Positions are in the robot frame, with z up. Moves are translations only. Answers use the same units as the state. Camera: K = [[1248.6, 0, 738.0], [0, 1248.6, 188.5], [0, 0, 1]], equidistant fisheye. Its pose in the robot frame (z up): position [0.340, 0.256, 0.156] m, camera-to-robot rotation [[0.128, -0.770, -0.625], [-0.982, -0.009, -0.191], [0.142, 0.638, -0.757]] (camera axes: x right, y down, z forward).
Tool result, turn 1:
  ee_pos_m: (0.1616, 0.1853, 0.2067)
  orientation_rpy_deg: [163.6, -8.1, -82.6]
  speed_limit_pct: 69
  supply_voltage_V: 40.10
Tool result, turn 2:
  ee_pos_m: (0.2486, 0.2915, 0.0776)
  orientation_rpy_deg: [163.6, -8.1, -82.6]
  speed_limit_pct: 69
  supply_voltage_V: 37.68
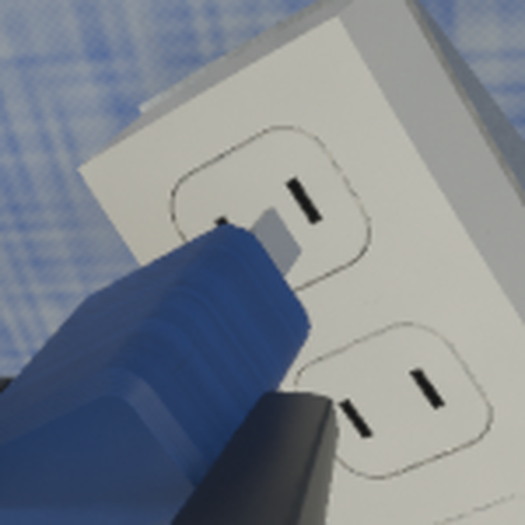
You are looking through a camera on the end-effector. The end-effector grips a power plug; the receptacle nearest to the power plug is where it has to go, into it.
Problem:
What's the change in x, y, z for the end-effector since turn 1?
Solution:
(0.0870, 0.1062, -0.1291)
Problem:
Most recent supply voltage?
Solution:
37.68 V
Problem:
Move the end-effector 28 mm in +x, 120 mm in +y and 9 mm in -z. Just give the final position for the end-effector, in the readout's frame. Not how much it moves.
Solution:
(0.2766, 0.4115, 0.0686)
